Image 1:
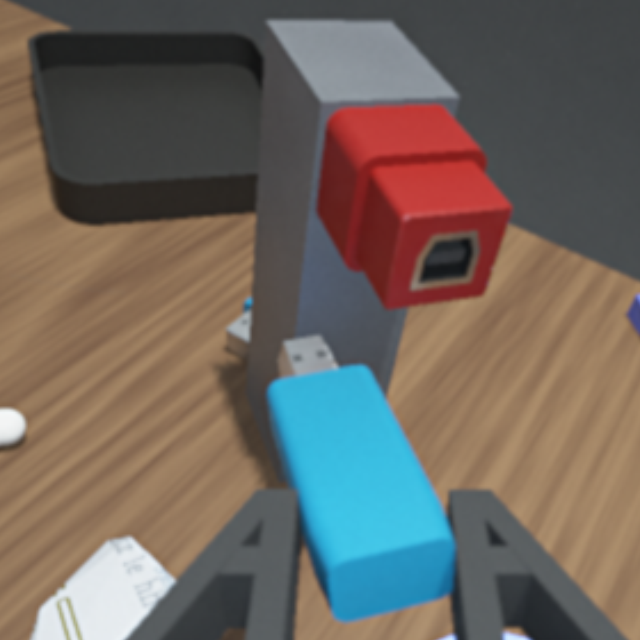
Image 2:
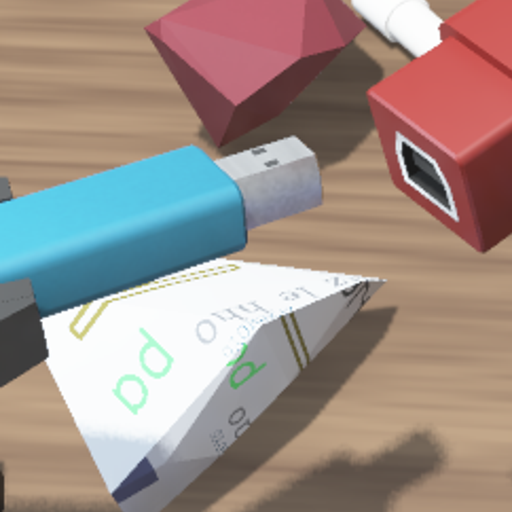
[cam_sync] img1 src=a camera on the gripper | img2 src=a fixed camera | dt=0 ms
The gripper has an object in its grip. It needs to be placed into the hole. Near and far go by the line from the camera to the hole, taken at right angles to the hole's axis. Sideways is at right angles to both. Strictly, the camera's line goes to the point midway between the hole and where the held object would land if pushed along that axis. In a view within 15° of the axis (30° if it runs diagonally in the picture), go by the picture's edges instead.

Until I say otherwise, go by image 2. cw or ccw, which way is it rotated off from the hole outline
ccw
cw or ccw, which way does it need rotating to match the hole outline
cw
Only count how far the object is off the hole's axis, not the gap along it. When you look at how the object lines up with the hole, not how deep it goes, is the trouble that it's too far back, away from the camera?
Yes
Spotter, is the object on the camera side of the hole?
No
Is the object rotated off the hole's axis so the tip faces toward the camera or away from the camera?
Away
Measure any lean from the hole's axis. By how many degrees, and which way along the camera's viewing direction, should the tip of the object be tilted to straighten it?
6° toward the camera
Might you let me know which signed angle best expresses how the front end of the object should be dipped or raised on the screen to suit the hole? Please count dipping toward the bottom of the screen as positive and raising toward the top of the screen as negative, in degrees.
-15°
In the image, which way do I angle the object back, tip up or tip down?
Tip up
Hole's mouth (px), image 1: (447, 260)
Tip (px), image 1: (304, 358)
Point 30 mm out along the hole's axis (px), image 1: (543, 397)
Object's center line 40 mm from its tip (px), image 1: (374, 533)
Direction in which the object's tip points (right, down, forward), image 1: [-0.26, -0.52, 0.81]
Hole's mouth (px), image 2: (424, 173)
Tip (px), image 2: (307, 167)
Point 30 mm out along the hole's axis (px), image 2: (217, 317)
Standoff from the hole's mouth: 3.8 mm
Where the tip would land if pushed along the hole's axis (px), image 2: (331, 151)
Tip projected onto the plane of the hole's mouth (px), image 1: (296, 341)
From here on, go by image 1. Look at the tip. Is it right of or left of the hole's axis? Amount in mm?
Left, 26.7 mm
